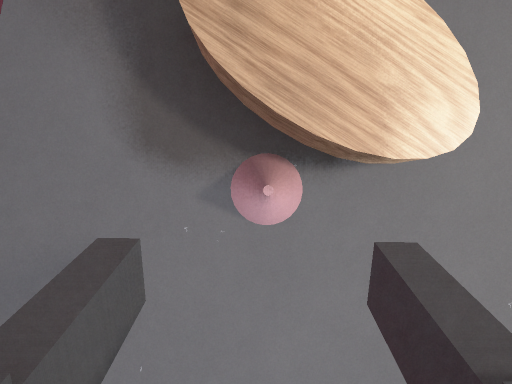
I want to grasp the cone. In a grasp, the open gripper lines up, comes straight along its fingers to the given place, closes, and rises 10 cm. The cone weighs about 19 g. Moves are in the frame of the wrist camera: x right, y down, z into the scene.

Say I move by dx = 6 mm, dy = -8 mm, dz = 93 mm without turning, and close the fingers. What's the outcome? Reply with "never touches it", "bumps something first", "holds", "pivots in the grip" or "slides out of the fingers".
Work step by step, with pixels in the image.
Open fingertips: [206, 219] and [326, 220]
Their height above the table: 16 mm
Way in: clear.
The fingers overlap it by 6 mm from their tips.
They meet a corner or a slope.
That's too steep for friction to hold.
Answer: slides out of the fingers
